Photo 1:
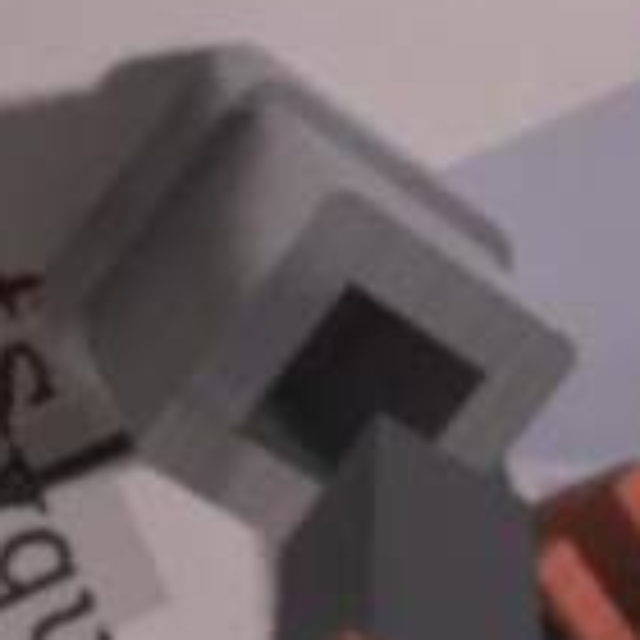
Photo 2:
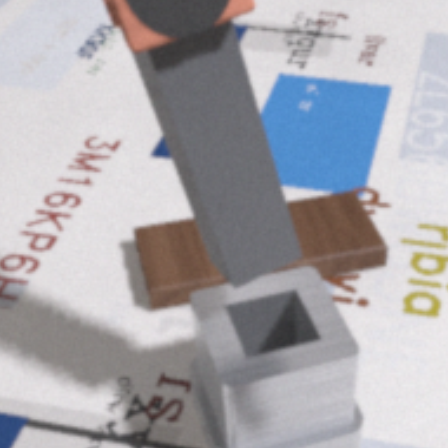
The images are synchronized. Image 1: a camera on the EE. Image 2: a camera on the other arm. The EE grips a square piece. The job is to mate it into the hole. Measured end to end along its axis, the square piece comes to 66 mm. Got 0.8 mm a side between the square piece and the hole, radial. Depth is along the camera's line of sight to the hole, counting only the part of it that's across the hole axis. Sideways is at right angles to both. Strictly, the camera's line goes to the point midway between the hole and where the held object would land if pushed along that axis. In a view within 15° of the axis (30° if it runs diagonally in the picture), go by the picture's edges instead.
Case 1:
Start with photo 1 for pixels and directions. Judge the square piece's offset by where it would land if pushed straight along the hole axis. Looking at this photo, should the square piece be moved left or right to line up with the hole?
It should be moved right.
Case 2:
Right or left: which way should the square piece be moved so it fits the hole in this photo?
right
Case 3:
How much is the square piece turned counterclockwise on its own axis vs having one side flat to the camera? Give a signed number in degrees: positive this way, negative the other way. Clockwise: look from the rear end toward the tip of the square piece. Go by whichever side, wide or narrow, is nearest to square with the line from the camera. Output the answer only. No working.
-33
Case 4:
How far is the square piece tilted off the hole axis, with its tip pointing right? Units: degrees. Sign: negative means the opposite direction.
15
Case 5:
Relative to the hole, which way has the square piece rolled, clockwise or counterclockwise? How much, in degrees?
counterclockwise, 7°
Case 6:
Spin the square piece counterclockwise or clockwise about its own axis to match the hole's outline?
clockwise
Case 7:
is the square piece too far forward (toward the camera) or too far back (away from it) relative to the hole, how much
too far back, 1 mm
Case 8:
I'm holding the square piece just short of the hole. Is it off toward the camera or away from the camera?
It's off away from the camera.
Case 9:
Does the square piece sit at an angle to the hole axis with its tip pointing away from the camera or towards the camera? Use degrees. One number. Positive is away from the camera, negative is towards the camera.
10
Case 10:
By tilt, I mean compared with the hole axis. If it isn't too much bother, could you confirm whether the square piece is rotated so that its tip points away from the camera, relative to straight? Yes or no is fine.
Yes
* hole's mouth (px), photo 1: (363, 402)
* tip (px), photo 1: (404, 522)
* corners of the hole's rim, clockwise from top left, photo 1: (350, 281), (489, 373), (376, 518), (234, 432)
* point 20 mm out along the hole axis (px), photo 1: (454, 528)
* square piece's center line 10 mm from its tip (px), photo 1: (404, 596)
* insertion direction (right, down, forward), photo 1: [-0.31, -0.39, 0.87]
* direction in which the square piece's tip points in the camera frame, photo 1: [0.00, -0.40, 0.92]
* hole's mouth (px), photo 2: (272, 322)
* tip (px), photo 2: (255, 259)
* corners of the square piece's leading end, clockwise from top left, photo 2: (210, 261), (274, 231), (302, 257), (234, 289)
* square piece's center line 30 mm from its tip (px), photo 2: (193, 77)
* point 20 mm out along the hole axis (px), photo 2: (270, 231)
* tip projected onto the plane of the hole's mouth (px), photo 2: (258, 324)
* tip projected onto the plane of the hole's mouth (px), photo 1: (340, 429)
